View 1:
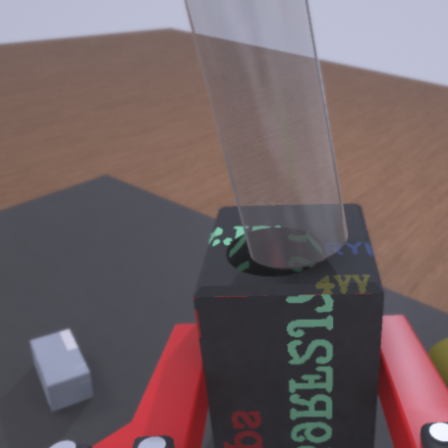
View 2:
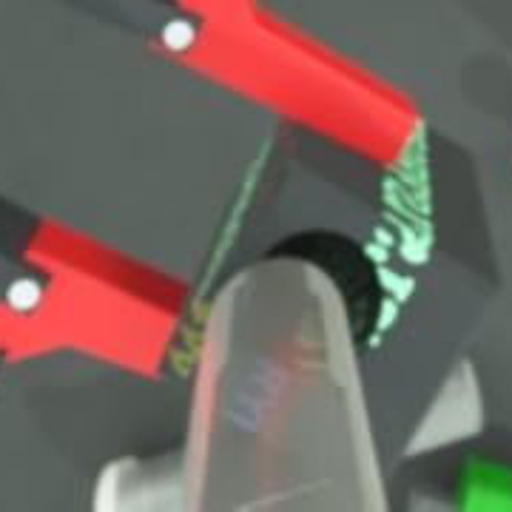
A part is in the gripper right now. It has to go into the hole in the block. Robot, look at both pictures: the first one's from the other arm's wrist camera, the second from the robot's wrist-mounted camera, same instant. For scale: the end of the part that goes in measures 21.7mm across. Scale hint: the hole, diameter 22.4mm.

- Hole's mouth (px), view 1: [275, 249]
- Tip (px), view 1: [299, 246]
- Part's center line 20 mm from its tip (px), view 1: [280, 159]
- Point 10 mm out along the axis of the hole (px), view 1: [273, 210]
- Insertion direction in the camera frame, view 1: [0.02, 0.88, 0.47]
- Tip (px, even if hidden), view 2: [275, 330]
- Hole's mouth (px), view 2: [314, 301]
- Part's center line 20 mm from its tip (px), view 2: [277, 387]
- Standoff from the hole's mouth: 2.8 mm
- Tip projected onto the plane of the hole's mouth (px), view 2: [278, 321]
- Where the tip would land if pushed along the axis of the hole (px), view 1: [299, 256]

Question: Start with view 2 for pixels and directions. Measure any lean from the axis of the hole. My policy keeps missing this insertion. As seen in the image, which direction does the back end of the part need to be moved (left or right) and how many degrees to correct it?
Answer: Left, 6.0 degrees

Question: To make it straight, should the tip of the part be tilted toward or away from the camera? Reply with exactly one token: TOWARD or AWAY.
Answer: TOWARD

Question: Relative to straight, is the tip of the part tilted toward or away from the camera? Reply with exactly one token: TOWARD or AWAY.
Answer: AWAY

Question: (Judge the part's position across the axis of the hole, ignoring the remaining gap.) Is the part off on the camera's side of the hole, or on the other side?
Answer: the other side

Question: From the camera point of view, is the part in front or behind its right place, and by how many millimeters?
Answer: Behind, 3.9 mm

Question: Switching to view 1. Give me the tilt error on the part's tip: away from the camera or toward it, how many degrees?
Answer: Toward the camera, 3.1°
